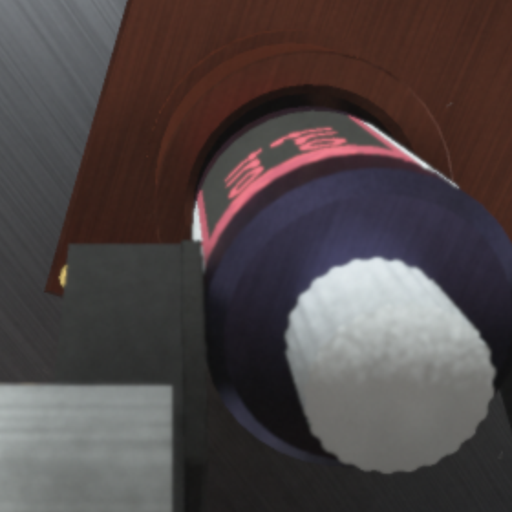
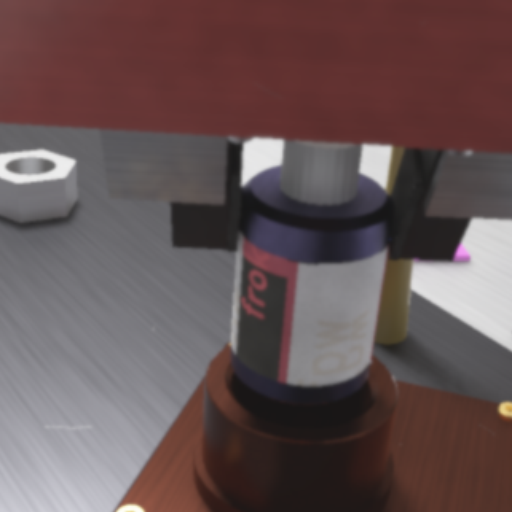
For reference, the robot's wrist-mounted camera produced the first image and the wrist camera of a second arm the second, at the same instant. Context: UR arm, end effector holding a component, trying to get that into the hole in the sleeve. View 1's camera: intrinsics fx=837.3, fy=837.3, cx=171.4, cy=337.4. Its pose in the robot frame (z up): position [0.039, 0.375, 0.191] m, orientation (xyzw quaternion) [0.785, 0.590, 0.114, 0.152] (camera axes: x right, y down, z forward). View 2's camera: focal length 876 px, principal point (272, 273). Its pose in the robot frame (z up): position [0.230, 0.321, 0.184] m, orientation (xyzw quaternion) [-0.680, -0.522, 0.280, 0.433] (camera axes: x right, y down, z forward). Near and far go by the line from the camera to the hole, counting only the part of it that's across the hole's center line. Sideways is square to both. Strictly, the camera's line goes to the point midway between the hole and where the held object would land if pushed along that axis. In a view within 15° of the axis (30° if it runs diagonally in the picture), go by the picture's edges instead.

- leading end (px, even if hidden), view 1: (300, 216)
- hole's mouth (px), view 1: (303, 208)
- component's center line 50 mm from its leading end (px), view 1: (378, 355)
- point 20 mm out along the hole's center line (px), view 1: (326, 243)
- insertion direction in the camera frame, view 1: [0.00, -0.37, 0.93]
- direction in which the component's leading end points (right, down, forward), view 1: [0.00, -0.39, 0.92]
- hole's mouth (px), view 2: (301, 380)
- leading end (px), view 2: (299, 367)
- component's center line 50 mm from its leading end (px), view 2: (320, 168)
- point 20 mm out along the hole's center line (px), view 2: (309, 307)
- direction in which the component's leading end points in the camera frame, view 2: [-0.07, 0.87, 0.49]
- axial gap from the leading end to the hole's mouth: 3.9 mm
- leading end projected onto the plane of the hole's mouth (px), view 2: (297, 381)
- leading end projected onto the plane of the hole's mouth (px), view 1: (297, 210)
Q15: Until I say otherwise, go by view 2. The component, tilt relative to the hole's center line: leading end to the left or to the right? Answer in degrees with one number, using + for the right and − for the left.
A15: -0.2
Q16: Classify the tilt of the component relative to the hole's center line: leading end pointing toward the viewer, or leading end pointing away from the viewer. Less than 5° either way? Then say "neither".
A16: neither
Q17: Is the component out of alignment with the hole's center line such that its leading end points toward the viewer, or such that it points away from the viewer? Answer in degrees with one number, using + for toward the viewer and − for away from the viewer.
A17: -1.1
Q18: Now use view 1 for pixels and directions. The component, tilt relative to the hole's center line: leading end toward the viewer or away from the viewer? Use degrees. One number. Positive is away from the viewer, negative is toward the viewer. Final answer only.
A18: -1.0
